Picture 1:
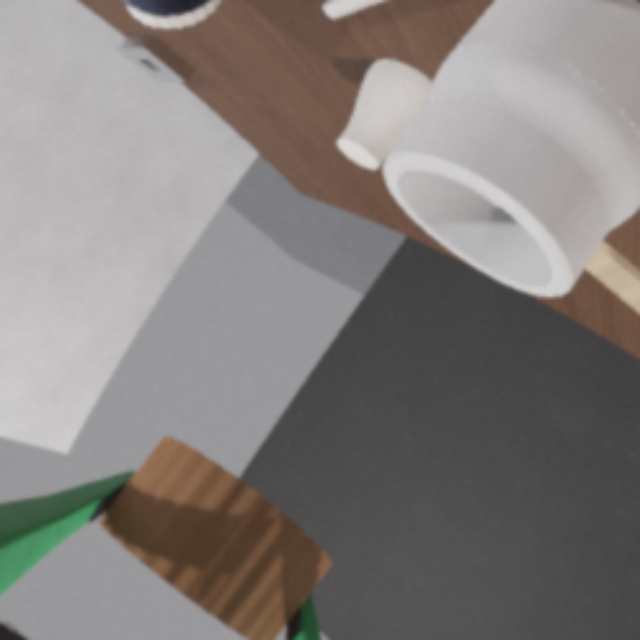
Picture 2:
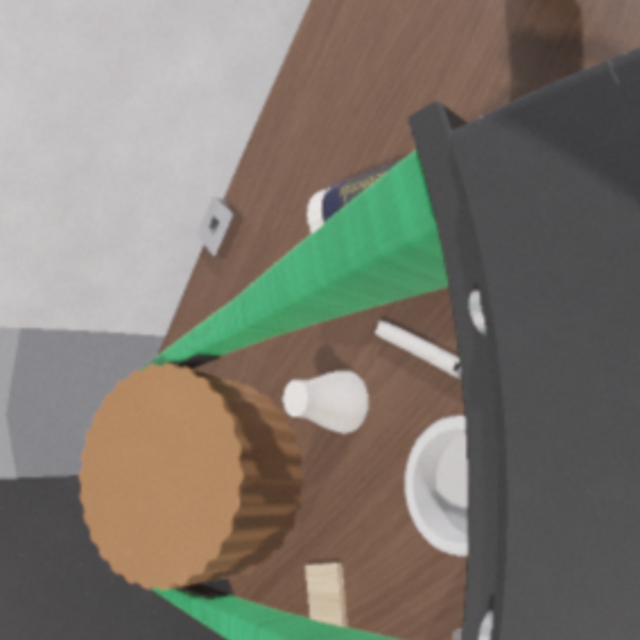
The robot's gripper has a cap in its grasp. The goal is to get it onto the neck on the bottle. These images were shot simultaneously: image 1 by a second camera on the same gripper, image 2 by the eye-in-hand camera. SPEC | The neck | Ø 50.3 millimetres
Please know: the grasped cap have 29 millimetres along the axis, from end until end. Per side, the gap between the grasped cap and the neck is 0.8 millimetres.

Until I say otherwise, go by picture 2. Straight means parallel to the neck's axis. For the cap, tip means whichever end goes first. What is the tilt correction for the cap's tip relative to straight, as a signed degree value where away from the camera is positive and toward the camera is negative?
-20.5°
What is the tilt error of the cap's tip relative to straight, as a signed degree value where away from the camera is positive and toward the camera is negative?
+20.5°
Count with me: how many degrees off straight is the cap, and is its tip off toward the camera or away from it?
20.5 degrees, away from the camera.
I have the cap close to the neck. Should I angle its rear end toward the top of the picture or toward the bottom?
Bottom
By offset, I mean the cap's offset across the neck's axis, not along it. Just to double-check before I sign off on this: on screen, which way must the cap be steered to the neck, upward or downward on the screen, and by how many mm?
Downward, 7.1 mm
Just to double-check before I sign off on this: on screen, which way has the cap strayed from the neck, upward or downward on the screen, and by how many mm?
Upward, 7.1 mm
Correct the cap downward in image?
Yes
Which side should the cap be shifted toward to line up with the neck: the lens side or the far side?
the lens side
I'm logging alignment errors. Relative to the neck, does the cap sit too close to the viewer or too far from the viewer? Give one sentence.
It sits too far from the viewer.
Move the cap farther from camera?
No
